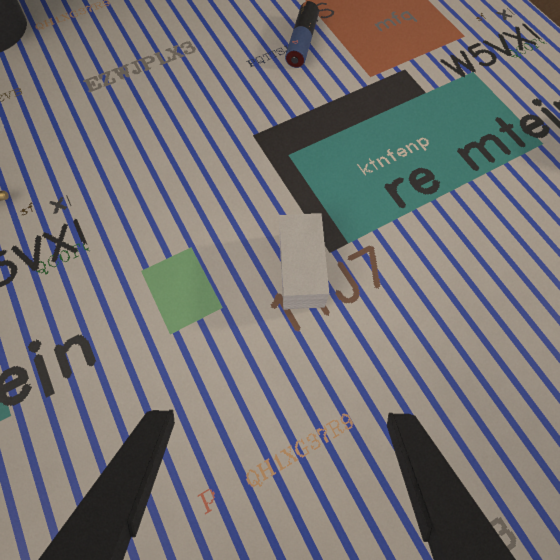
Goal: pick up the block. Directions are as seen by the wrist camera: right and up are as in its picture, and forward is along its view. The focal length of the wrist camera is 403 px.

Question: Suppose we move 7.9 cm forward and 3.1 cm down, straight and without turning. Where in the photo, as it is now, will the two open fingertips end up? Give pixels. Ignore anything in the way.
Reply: (215, 424) and (345, 426)

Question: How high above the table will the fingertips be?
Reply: -0.5 cm

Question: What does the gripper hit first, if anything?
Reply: The table

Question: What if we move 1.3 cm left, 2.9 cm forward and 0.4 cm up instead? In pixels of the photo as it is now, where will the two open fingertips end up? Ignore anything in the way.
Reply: (160, 379) and (332, 381)

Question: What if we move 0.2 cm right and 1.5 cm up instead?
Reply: (181, 367) and (394, 370)

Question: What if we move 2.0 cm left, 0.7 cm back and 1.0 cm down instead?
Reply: (96, 460) and (322, 463)
